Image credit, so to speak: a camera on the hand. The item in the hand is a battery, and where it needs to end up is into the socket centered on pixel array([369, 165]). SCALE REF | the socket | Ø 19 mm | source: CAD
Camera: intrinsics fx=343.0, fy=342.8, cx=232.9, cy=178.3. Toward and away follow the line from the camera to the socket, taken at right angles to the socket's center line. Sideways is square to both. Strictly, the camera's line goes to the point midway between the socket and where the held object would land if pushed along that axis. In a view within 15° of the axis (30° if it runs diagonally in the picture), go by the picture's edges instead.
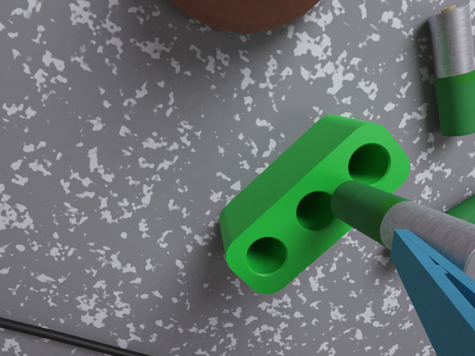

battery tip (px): [349, 200]
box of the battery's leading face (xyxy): [330, 180, 368, 220]
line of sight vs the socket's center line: 31°
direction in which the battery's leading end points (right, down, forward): [-0.24, -0.21, 0.95]
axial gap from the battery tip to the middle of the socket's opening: 8.5 mm
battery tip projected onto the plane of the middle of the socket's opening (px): [341, 194]
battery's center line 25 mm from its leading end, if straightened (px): [379, 223]
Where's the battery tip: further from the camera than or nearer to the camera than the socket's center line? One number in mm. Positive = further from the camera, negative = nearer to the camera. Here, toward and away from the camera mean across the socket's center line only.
-3.6
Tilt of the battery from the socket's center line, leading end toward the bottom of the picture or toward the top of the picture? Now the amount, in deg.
6° down
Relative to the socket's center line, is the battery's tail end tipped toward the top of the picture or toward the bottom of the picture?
up
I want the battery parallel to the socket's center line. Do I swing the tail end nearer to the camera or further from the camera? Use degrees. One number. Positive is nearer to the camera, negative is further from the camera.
5
